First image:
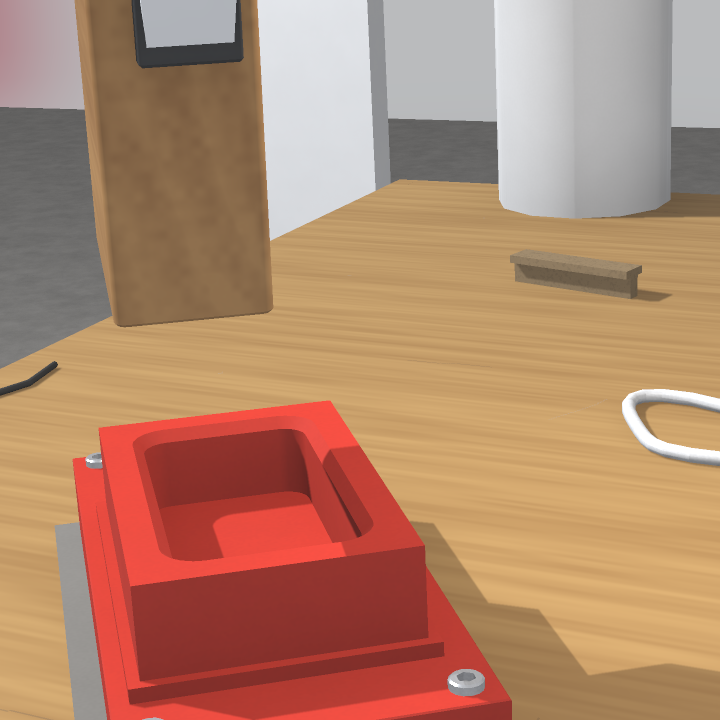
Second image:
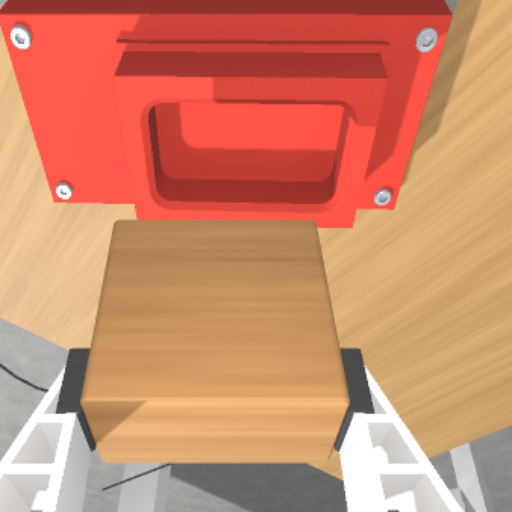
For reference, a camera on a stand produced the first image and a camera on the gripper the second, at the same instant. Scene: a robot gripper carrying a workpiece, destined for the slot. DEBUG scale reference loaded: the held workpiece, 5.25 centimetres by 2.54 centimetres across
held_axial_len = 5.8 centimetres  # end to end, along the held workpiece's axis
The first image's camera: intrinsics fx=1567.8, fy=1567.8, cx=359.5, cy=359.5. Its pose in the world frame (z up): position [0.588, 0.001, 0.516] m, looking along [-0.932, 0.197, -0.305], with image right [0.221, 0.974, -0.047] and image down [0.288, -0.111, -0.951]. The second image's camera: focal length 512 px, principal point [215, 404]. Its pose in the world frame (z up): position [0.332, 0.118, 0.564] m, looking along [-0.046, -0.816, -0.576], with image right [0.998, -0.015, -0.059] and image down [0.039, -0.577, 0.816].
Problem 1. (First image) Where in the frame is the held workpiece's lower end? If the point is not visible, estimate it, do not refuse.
[178, 272]
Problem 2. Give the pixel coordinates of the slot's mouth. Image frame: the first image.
[244, 480]
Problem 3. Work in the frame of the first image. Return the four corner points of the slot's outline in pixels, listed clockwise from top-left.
[140, 435], [300, 416], [367, 533], [174, 559]
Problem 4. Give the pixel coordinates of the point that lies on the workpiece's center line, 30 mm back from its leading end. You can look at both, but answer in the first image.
[165, 100]
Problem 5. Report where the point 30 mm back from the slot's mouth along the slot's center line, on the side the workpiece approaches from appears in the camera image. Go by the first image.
[232, 317]
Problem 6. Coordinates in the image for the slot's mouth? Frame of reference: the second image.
[246, 160]
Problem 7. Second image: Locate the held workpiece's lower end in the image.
[215, 258]
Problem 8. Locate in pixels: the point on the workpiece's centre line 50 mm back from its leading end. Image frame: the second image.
[215, 405]
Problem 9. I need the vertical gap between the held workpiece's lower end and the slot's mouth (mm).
36.8 mm
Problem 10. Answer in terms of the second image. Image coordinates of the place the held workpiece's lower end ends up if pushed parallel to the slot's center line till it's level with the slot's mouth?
[221, 183]
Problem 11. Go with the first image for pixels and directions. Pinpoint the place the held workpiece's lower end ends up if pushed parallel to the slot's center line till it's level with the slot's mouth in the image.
[195, 470]
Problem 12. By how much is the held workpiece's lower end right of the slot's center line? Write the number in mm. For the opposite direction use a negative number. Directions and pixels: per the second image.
-7.1
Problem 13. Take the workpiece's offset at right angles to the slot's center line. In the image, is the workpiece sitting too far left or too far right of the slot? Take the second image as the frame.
Left
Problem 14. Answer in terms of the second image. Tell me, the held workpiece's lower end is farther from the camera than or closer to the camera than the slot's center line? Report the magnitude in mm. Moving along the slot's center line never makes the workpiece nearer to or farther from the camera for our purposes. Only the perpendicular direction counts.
Farther, 8.1 mm
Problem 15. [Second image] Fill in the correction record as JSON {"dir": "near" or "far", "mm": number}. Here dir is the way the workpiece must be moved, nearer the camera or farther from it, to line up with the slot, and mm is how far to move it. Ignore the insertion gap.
{"dir": "near", "mm": 8.1}
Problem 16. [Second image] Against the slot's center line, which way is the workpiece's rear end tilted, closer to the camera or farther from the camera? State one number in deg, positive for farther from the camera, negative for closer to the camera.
0
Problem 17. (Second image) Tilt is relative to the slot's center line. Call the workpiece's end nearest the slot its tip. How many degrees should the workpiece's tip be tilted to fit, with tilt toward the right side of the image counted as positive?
3°
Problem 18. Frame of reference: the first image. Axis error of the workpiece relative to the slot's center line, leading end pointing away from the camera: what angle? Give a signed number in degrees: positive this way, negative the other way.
+3
